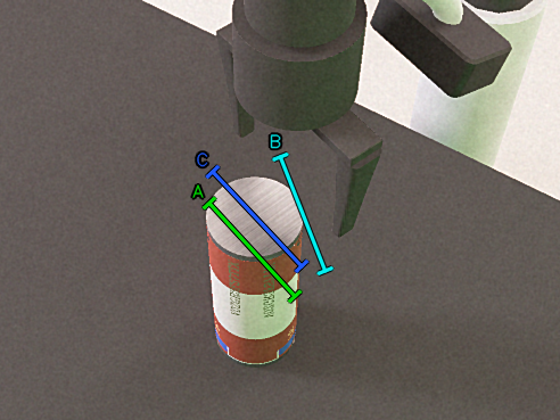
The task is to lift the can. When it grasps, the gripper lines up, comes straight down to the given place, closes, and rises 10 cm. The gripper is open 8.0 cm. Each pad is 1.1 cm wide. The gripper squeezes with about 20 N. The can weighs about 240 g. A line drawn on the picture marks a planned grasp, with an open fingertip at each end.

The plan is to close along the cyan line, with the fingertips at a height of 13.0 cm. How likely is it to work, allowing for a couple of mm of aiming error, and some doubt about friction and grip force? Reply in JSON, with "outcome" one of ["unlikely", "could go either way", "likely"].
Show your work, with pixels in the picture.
Open fingertips: (280, 156) and (325, 270)
Way in: clear.
The fingers overlap it by 0.4 cm from their tips.
They meet a corner or a slope.
That's too steep for friction to hold.
Answer: {"outcome": "unlikely"}
